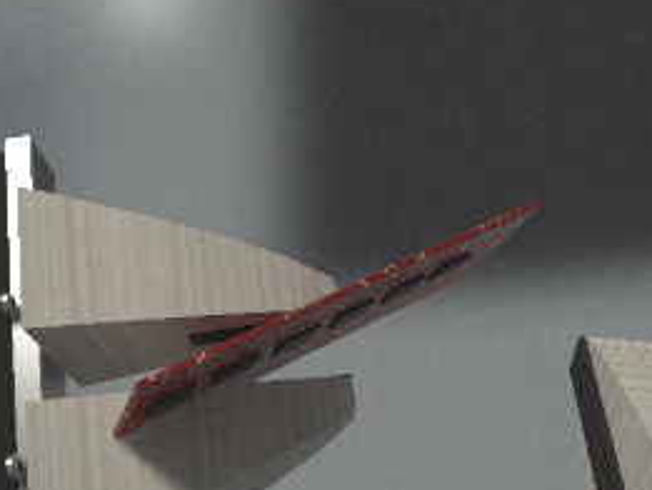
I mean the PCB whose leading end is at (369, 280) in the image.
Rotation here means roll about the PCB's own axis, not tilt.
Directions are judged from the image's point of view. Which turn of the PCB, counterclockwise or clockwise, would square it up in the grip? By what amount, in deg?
25° clockwise
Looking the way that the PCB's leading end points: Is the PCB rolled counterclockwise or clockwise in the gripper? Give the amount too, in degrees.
25° clockwise
